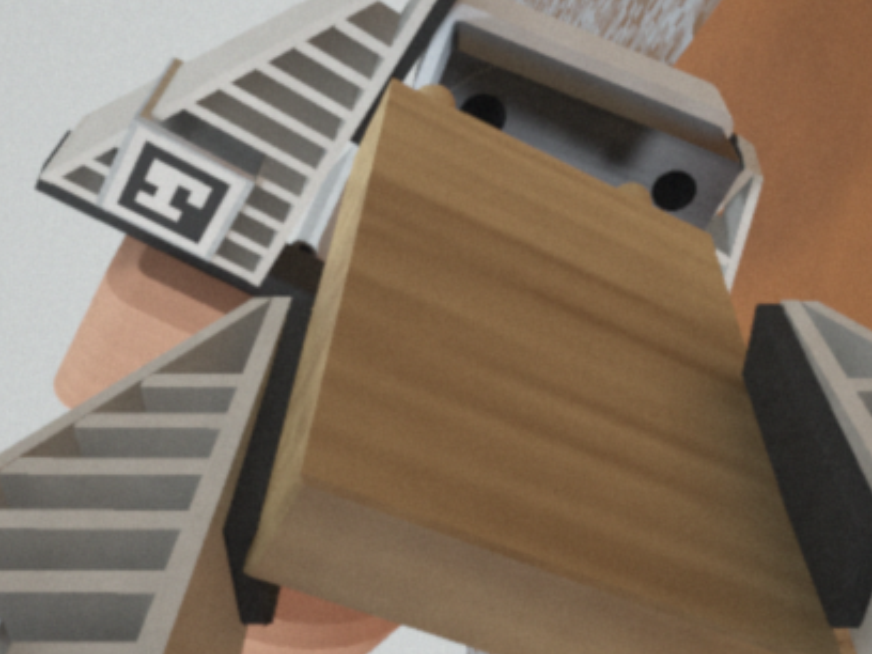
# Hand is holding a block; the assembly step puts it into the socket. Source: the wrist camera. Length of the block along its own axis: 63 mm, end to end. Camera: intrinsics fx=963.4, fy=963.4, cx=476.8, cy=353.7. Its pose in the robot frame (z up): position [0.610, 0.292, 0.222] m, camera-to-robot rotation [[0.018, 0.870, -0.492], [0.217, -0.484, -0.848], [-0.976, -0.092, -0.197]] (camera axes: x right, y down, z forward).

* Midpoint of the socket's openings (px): (580, 154)
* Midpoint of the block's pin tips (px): (534, 152)
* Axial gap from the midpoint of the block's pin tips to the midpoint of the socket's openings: 5.9 mm
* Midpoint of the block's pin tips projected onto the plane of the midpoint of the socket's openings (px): (532, 130)
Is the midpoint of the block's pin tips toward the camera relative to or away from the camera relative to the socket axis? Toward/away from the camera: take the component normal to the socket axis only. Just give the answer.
Toward
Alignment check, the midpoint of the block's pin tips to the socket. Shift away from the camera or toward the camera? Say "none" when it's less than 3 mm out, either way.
Away
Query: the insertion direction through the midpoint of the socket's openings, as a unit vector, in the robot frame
[-0.91, -0.39, -0.11]
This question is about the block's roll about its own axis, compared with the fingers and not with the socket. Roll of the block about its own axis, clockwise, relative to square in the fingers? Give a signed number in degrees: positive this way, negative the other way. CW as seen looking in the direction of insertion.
26.9
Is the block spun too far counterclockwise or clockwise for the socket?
Clockwise
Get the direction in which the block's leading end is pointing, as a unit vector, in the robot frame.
[-0.93, -0.35, -0.12]
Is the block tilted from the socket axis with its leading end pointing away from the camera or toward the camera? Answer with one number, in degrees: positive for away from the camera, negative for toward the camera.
-2.2
